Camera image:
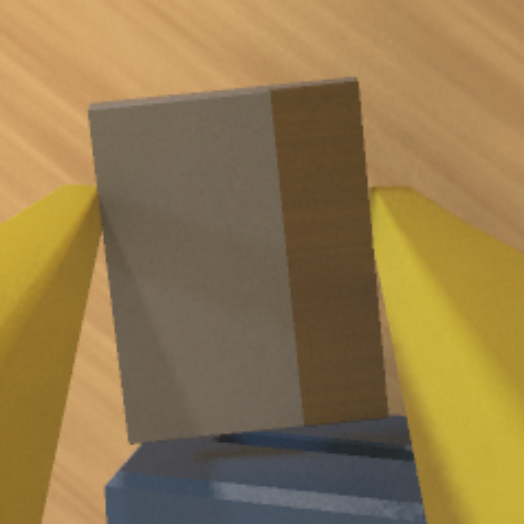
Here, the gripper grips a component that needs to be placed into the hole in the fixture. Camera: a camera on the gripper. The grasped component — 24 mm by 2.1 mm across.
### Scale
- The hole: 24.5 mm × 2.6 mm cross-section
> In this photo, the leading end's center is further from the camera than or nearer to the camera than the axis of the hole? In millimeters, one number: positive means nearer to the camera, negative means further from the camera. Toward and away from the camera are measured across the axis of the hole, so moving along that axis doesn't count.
+1.8
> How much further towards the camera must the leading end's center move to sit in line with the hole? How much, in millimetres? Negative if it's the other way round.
-1.8
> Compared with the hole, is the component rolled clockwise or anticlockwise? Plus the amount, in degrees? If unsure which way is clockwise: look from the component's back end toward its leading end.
18.4° anticlockwise
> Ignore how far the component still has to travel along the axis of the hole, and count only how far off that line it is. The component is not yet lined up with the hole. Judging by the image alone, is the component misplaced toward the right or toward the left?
Toward the left
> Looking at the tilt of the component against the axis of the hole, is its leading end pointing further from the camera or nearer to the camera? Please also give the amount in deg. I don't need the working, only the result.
0.8° further
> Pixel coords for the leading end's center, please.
[258, 427]
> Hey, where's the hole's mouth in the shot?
[342, 446]
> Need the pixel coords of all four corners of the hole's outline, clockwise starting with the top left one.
[223, 428], [473, 453], [468, 465], [214, 440]
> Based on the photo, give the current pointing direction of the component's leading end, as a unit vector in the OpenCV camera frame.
[0.10, 0.98, 0.19]
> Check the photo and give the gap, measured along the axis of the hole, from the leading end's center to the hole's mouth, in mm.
3.1
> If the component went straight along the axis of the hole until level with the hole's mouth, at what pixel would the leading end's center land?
[260, 458]
